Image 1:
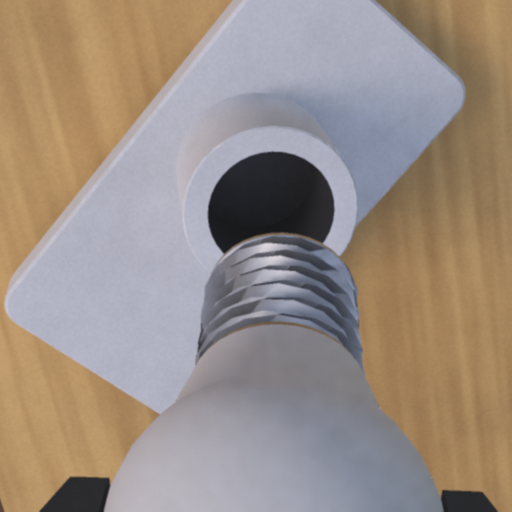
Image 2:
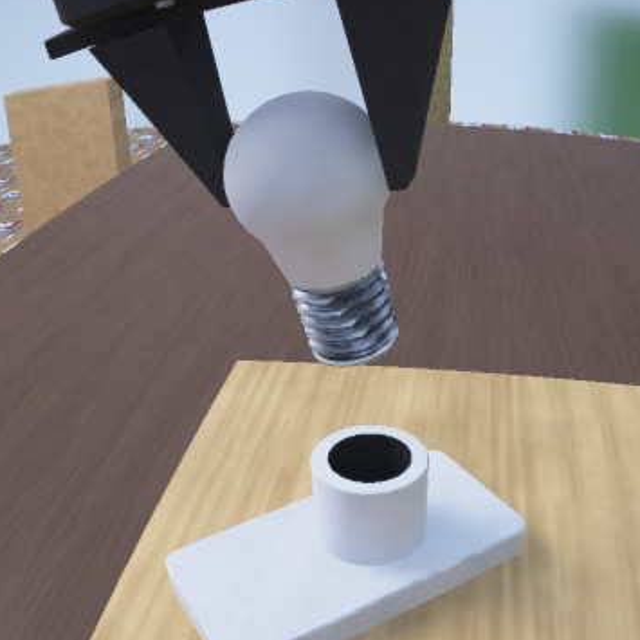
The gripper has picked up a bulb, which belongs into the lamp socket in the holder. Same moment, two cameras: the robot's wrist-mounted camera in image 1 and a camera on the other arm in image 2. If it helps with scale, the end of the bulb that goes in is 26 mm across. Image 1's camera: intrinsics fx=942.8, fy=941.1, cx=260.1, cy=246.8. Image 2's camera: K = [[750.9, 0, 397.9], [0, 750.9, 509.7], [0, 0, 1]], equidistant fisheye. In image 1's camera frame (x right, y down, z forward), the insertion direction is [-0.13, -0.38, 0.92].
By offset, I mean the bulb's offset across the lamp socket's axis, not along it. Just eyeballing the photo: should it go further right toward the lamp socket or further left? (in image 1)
It should go further right.

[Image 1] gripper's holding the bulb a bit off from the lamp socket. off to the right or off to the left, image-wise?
to the left

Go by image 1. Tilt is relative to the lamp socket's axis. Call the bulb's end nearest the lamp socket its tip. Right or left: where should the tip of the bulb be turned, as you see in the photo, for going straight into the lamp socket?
left

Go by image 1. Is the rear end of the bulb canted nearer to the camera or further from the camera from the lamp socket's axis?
further

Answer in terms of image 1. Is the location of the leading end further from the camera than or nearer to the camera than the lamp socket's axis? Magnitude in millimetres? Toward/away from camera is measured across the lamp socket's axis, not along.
nearer, 1.5 mm

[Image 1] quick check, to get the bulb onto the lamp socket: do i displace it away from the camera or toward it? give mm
away from the camera, 1.5 mm
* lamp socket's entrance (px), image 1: (271, 213)
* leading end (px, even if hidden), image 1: (281, 293)
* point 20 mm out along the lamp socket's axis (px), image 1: (286, 249)
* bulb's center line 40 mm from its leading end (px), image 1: (275, 465)
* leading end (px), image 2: (355, 342)
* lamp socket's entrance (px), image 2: (369, 457)
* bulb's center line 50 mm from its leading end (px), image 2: (311, 183)
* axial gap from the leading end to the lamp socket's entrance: 39.4 mm
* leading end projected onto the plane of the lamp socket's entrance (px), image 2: (358, 454)
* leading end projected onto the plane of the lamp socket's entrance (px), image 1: (253, 212)
